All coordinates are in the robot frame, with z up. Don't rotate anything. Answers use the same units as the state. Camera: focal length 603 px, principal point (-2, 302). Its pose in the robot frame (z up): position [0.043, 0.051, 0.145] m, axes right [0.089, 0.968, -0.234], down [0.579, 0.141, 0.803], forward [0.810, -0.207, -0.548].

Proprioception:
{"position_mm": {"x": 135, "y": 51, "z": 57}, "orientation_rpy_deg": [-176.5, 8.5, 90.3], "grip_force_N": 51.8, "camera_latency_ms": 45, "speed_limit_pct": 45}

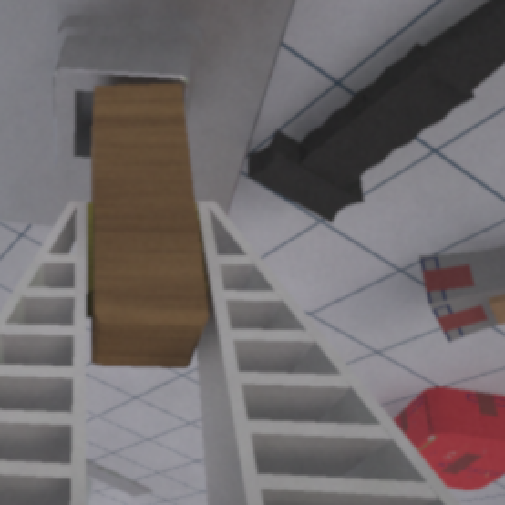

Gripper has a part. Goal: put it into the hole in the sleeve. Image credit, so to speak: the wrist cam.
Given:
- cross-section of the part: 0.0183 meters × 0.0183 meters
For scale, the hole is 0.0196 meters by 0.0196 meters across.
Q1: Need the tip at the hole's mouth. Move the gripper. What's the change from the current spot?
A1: {"x": 6, "y": -4, "z": -2}
